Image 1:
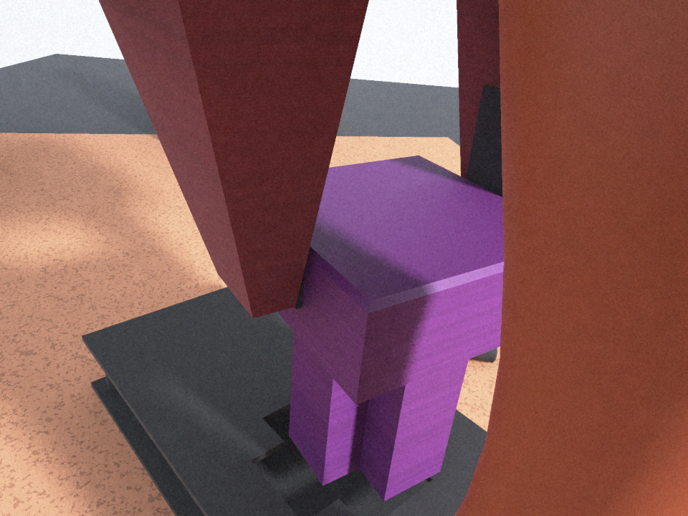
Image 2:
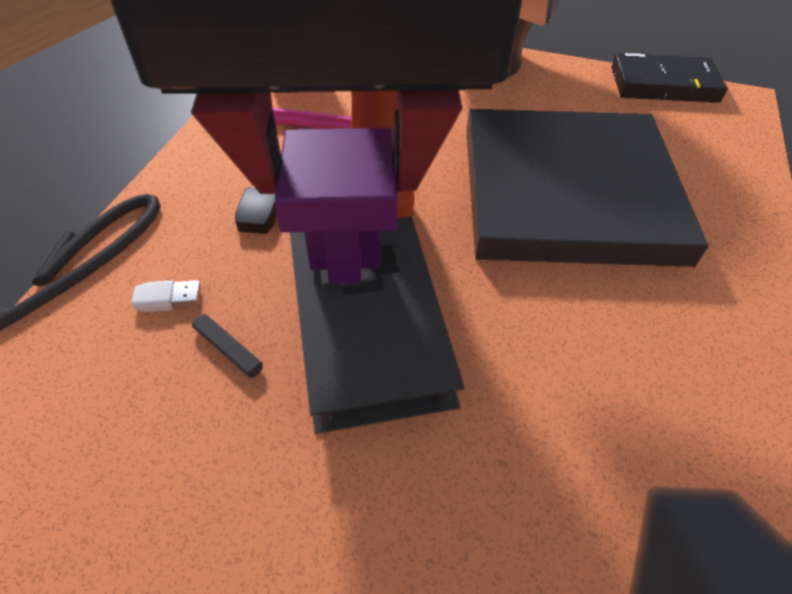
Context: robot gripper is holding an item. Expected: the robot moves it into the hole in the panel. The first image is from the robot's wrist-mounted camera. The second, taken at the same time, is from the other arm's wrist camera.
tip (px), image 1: (367, 435)
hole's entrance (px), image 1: (343, 447)
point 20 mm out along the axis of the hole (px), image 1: (349, 379)
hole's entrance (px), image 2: (358, 263)
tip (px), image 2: (345, 259)
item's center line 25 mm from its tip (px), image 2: (342, 220)
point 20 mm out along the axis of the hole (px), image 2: (356, 233)
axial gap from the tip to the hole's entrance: 1.8 mm
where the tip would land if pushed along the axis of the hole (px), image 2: (346, 262)
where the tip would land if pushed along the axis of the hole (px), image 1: (366, 440)

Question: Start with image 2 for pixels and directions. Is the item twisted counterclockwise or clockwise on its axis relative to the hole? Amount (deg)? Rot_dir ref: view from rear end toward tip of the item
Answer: 9° clockwise

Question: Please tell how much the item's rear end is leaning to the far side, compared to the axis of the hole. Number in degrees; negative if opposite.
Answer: 1

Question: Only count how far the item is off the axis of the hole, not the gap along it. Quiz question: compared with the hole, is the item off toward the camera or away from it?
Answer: Away from it

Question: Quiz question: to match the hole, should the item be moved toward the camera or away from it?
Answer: Toward it

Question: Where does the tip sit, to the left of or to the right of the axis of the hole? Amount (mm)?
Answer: 5.8 mm left

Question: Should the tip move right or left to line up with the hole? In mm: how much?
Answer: 5.8 mm right

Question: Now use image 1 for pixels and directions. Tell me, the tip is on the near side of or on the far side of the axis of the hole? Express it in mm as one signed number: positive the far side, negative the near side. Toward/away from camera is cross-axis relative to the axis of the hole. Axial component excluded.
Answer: 2.9

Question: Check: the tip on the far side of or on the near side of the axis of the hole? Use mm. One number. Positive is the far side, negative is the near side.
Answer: 2.9
